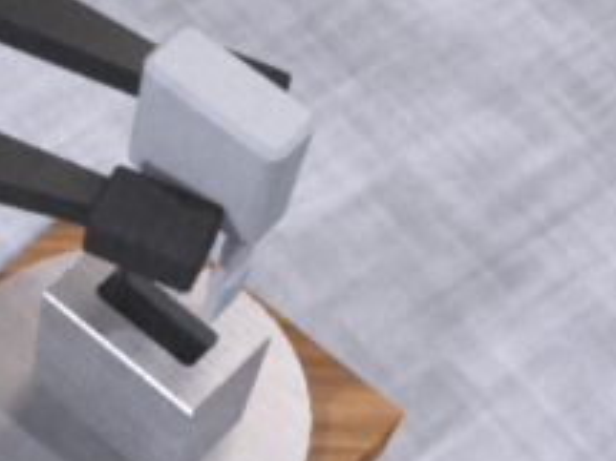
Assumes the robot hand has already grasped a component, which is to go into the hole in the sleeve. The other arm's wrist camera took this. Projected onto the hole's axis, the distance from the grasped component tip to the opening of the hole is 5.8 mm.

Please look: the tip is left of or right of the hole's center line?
Right
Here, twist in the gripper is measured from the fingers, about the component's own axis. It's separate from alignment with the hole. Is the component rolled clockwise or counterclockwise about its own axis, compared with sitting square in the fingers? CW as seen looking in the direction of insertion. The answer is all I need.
Clockwise
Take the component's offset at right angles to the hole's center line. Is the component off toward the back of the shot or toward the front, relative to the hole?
Toward the back
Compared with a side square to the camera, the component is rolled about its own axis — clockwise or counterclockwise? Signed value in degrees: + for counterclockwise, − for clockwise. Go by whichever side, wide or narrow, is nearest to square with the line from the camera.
-27
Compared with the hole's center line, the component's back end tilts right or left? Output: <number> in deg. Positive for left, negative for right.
0
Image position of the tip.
x=181, y=277
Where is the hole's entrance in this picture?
x=157, y=314
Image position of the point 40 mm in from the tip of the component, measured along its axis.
x=229, y=95
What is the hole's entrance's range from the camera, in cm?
26.2 cm
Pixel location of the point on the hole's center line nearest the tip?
x=162, y=292
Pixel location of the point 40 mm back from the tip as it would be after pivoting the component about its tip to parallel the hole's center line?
x=229, y=95
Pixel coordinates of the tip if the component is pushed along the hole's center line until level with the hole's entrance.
x=175, y=299
